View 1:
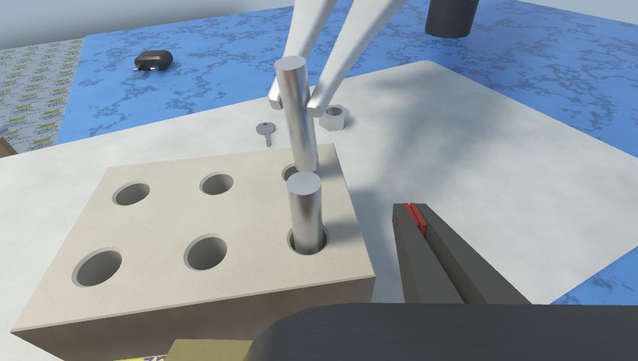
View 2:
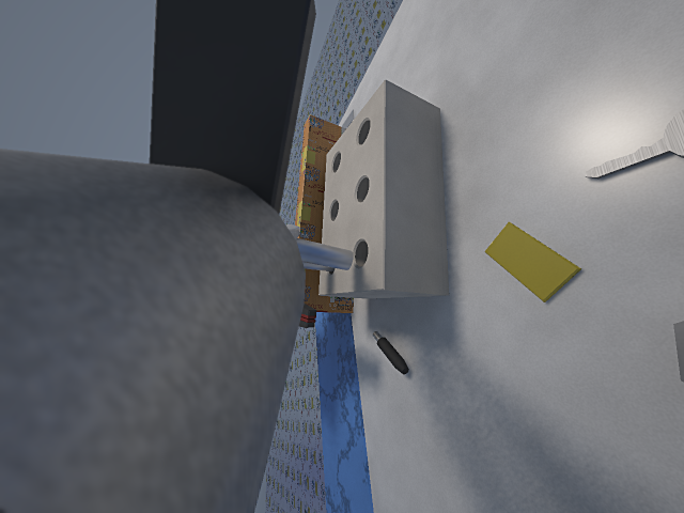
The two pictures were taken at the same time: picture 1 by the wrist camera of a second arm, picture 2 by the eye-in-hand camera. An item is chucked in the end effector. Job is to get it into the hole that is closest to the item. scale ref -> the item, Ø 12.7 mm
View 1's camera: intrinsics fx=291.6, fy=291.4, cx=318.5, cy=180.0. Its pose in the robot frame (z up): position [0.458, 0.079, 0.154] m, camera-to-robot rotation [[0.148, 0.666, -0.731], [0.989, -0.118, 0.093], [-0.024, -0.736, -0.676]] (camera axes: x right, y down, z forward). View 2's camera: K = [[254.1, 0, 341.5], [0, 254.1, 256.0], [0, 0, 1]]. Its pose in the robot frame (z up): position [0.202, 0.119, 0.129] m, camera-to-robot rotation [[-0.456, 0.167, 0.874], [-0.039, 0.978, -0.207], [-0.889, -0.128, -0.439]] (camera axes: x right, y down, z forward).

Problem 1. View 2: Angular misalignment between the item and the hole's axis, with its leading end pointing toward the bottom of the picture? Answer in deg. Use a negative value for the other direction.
4
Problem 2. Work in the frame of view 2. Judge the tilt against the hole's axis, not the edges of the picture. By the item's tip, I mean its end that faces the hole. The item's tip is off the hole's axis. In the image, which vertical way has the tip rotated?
Down
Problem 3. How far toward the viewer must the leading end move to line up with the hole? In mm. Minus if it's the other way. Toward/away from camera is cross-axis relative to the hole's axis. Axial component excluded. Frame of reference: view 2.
0.9
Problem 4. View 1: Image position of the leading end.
x=307, y=164
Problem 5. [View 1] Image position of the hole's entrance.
x=298, y=173
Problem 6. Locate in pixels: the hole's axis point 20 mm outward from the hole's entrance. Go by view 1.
x=295, y=143
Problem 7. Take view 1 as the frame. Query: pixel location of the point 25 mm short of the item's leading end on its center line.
x=300, y=125
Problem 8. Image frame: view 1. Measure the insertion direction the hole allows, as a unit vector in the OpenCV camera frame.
[0.02, 0.74, 0.68]
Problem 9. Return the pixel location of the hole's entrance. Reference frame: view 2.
x=359, y=253
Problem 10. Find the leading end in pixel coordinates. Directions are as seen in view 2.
x=348, y=260
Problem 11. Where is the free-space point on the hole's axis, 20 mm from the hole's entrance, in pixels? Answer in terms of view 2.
x=331, y=249
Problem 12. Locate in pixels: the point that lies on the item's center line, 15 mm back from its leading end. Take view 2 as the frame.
x=326, y=255
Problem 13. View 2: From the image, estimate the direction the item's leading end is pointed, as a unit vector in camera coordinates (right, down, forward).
[0.90, 0.20, 0.38]
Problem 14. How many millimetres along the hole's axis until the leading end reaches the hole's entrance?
6.9 mm
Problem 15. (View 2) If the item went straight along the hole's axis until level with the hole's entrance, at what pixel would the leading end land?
x=358, y=261
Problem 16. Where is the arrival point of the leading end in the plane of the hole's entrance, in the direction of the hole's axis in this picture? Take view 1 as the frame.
x=307, y=174
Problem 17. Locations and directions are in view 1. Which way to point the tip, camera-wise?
Toward the camera.
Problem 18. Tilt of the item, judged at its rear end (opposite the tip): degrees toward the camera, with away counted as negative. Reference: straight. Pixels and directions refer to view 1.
3°
